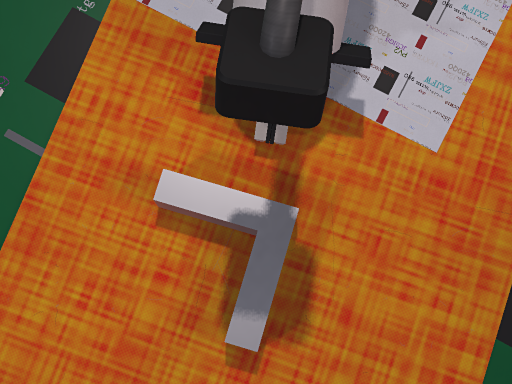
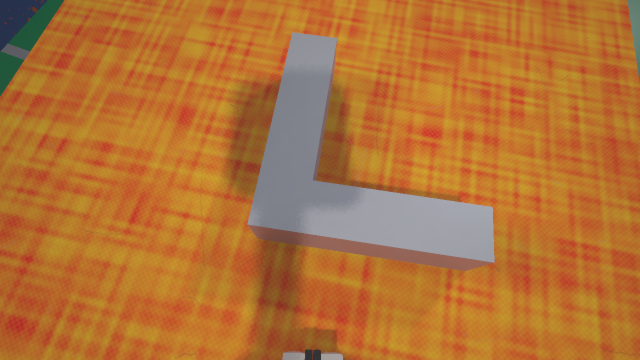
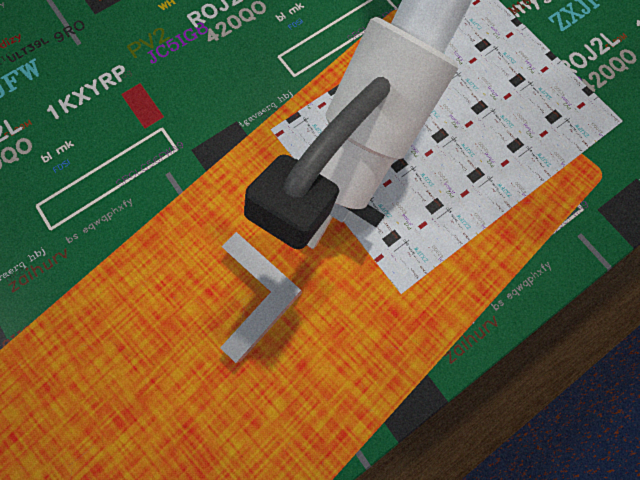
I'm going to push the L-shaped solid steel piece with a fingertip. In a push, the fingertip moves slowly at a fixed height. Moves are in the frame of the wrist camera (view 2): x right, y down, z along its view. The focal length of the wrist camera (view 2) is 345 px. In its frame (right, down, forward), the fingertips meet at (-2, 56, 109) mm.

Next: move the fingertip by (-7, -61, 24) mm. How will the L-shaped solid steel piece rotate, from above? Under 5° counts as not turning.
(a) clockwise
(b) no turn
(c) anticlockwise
a
